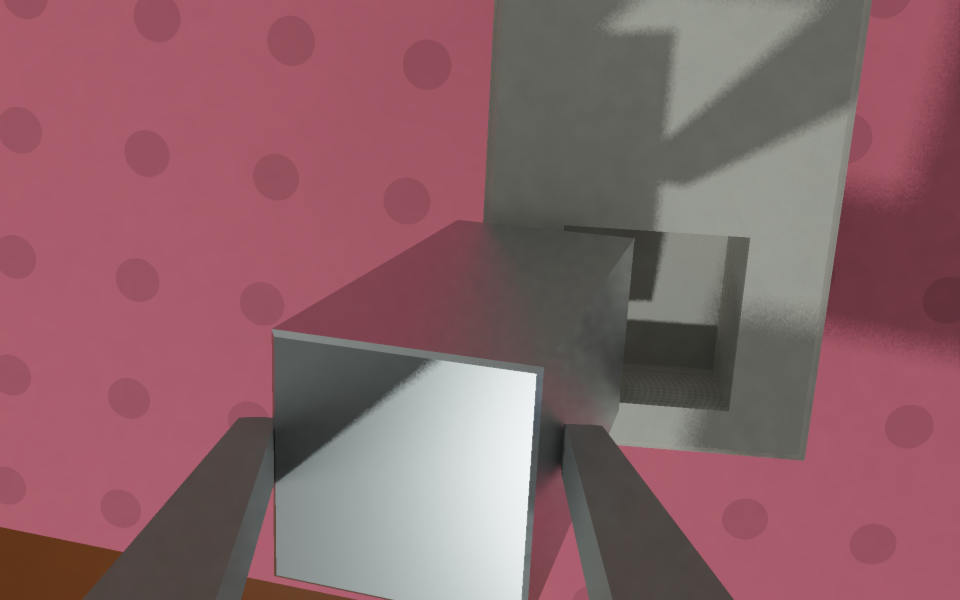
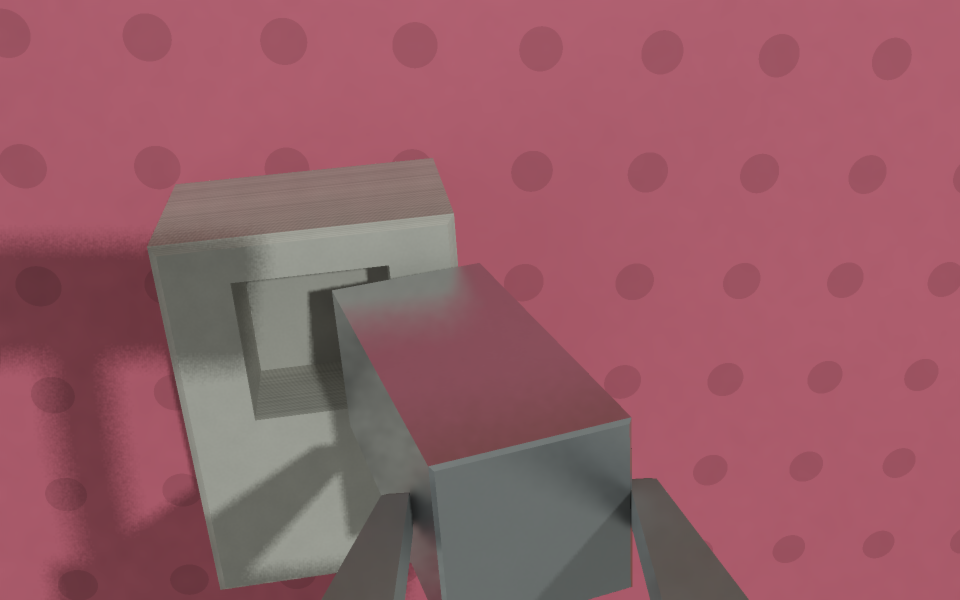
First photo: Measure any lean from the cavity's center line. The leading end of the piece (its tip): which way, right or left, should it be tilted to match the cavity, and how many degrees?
Left, 10.6°
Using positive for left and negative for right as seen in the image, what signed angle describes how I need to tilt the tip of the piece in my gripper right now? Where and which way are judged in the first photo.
10.6°
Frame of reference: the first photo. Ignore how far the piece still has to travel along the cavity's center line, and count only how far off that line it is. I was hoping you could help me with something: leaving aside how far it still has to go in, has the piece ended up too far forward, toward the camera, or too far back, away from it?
forward
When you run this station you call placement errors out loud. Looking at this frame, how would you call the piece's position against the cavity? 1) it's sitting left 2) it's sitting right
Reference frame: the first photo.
1
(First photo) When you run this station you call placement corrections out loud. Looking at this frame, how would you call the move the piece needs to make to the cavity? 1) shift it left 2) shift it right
2
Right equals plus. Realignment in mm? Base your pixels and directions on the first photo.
22.5 mm
